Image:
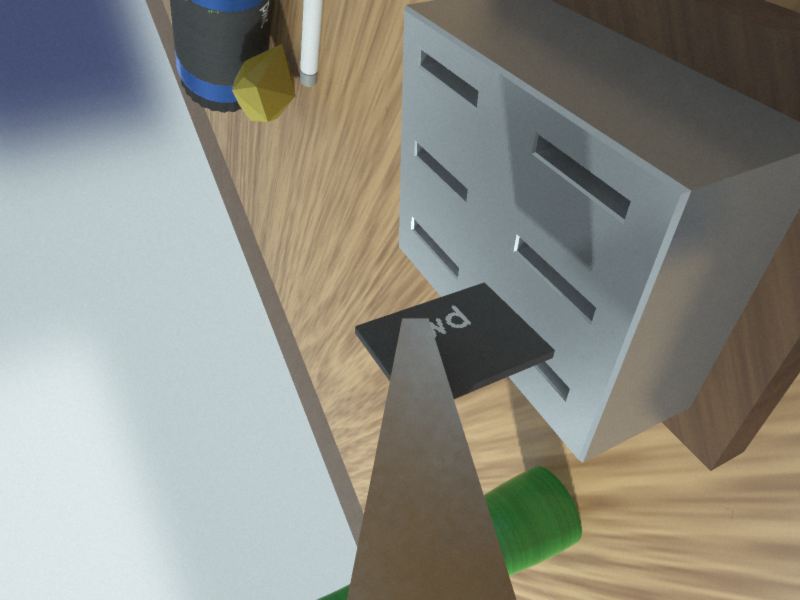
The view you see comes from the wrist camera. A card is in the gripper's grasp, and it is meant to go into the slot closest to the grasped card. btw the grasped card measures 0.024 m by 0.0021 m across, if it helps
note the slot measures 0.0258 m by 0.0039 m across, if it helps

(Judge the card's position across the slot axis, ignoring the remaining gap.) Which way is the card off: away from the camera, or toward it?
away
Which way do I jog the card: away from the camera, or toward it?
toward
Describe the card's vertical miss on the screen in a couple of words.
Too far down
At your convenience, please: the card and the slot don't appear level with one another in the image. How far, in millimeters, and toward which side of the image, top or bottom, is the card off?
Toward the bottom, 5.3 mm
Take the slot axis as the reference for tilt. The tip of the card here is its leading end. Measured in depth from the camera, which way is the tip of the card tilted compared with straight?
Away from the camera
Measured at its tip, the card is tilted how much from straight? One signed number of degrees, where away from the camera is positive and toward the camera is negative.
+3°
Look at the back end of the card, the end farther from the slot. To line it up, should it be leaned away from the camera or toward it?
Away
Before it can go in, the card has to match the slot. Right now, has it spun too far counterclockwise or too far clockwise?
counterclockwise
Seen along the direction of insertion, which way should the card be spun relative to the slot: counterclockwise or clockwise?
It should be spun clockwise.
